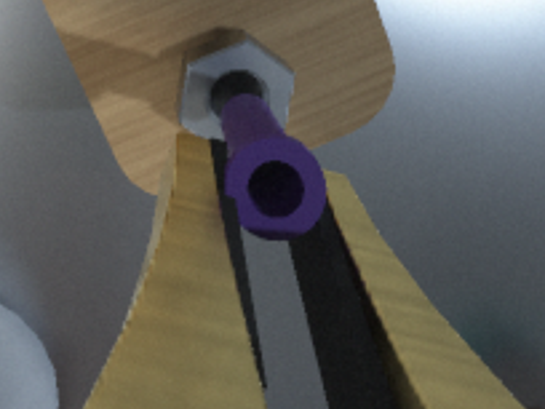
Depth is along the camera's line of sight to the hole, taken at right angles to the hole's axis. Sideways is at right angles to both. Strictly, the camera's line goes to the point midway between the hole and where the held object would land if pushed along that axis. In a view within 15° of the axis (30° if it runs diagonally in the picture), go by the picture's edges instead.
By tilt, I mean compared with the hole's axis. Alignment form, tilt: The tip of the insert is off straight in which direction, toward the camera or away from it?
The tip is off straight by 16.2° away from the camera.

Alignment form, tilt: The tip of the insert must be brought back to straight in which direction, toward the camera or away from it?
The tip must be brought back 16.2° toward the camera.

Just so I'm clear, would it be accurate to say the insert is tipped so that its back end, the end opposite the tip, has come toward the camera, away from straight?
Yes
